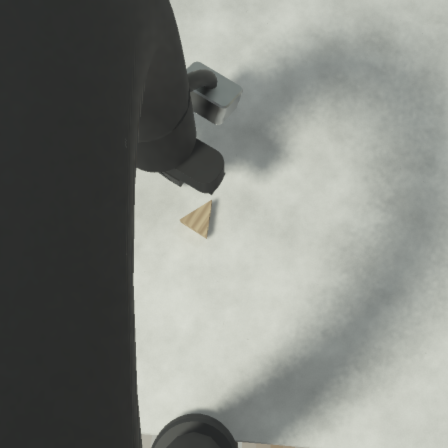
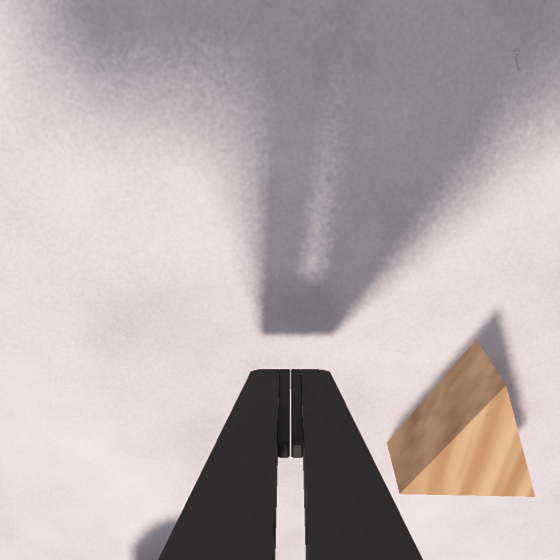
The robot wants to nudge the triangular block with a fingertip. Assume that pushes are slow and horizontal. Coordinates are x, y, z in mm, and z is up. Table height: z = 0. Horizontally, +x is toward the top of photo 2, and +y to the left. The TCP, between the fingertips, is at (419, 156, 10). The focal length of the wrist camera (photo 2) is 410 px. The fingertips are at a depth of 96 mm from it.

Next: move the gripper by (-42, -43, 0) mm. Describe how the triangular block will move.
It slides, and turns counterclockwise by about 55° (seen from above).

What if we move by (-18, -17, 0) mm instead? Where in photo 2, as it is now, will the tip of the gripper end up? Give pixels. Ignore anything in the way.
(354, 430)

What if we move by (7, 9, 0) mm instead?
(250, 350)
